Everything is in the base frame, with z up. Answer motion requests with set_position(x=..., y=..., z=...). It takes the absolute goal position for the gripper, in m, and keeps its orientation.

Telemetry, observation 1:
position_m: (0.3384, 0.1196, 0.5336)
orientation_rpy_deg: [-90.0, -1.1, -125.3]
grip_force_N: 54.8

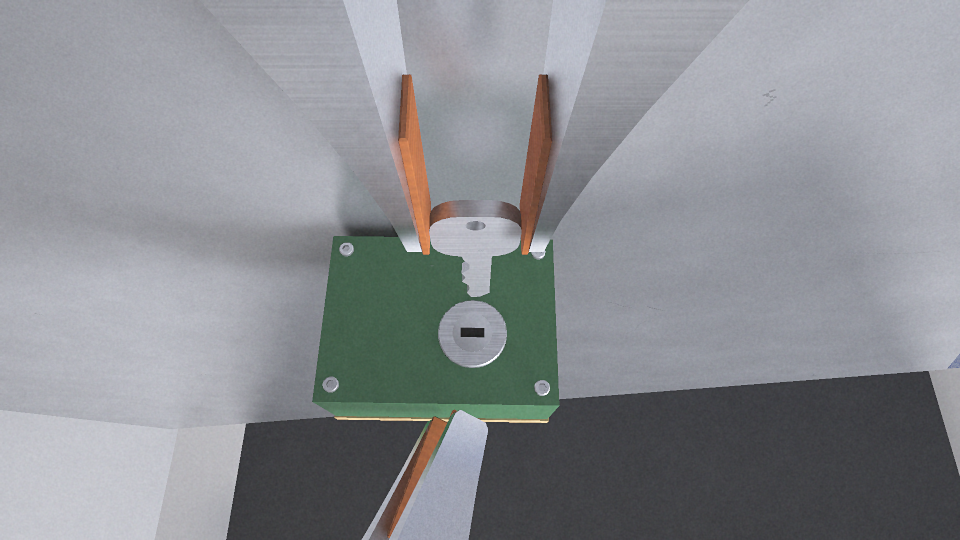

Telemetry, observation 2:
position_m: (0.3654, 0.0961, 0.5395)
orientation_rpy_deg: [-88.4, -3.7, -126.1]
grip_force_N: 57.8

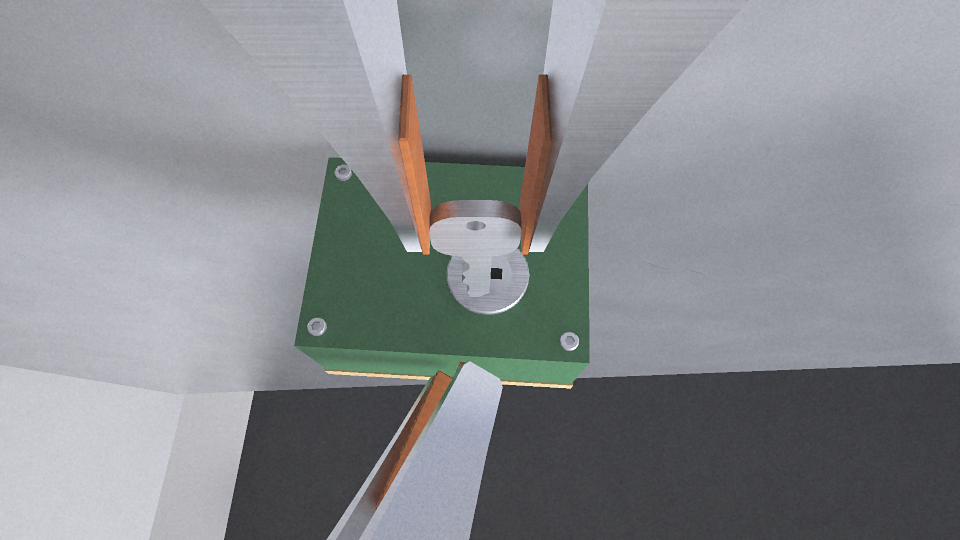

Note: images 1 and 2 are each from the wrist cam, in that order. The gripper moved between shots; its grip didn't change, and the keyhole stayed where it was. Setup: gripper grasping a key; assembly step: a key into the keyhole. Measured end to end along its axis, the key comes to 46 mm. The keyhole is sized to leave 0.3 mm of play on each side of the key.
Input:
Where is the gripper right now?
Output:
(0.3654, 0.0961, 0.5395)
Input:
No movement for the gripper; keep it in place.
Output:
set_position(x=0.3654, y=0.0961, z=0.5395)
